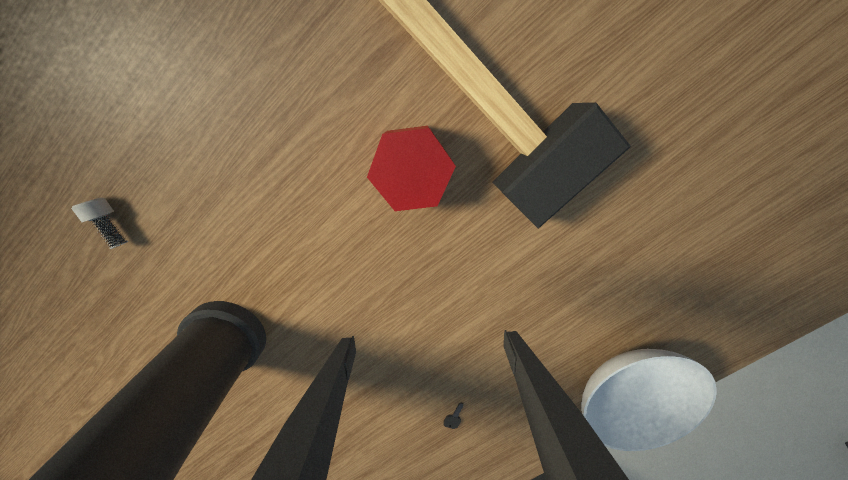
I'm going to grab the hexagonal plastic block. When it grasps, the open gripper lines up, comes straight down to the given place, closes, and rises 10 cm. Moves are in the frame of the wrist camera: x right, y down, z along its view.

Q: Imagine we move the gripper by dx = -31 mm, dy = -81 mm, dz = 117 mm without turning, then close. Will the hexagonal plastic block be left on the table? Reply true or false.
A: true
